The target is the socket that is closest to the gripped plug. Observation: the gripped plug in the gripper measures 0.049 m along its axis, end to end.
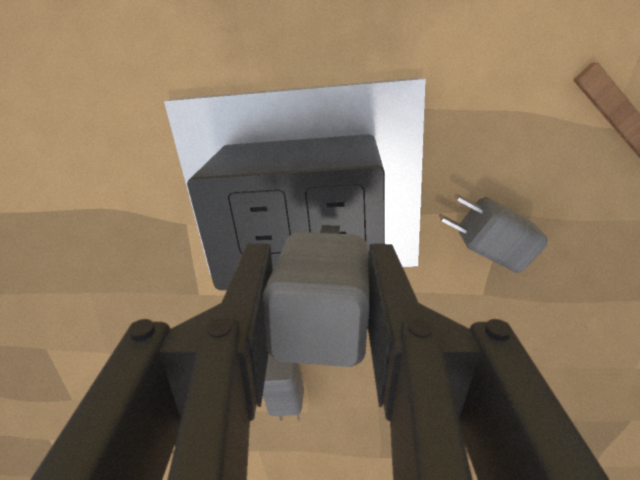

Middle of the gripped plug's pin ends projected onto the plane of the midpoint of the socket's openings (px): [332, 221]
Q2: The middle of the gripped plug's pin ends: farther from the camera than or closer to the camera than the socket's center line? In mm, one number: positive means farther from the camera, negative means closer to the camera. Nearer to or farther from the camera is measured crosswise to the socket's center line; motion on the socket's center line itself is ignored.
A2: 1
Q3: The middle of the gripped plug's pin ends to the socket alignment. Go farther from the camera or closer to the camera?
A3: Closer
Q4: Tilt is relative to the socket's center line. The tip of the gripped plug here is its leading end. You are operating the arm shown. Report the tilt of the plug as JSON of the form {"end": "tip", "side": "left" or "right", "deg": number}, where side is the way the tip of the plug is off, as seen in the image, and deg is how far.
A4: {"end": "tip", "side": "right", "deg": 3}
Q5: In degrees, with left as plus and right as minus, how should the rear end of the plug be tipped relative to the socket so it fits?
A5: -3°
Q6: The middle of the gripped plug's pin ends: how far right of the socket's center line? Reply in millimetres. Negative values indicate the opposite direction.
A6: -2
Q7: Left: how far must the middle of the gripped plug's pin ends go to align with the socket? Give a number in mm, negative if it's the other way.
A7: -2
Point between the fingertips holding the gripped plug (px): [319, 276]
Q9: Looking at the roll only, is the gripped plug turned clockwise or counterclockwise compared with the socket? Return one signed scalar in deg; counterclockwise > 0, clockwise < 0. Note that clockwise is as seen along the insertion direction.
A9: -5
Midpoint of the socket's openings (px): [336, 219]
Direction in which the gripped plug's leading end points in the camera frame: [0.11, -0.41, 0.90]
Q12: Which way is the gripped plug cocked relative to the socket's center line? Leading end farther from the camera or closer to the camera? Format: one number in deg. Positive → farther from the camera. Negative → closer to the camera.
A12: 4
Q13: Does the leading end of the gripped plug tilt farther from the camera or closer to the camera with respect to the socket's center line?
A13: Farther
